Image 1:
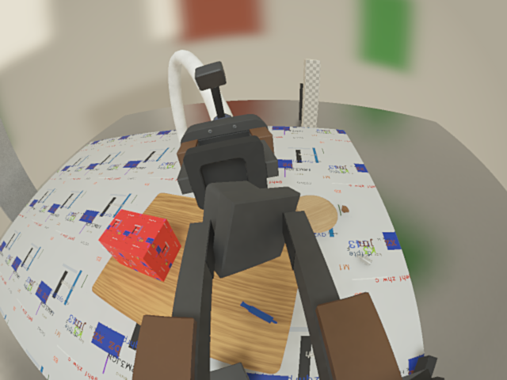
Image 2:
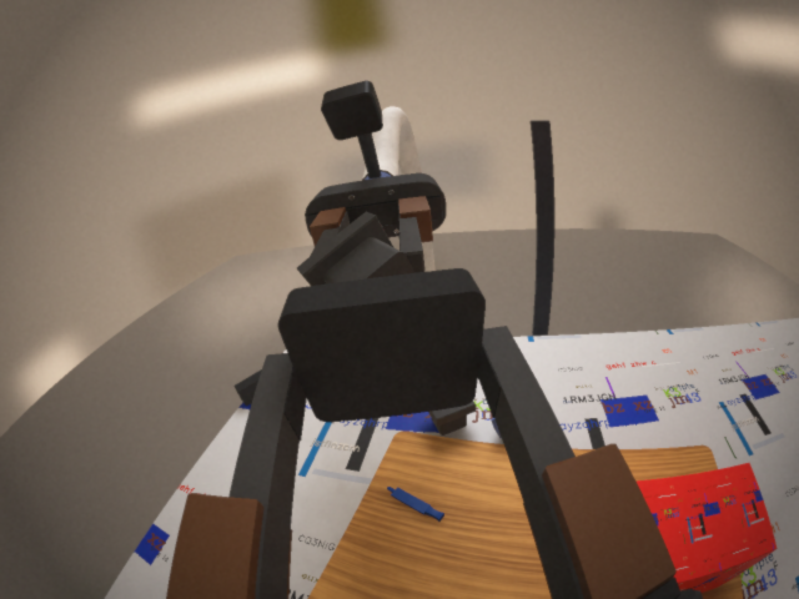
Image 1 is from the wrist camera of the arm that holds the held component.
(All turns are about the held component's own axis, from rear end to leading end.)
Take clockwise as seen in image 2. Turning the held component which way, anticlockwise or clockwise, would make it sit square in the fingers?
Clockwise
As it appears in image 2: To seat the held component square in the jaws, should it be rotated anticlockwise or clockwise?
Clockwise
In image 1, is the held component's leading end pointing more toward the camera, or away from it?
Away
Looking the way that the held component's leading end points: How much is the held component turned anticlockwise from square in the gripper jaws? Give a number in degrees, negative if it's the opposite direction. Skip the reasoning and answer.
-20
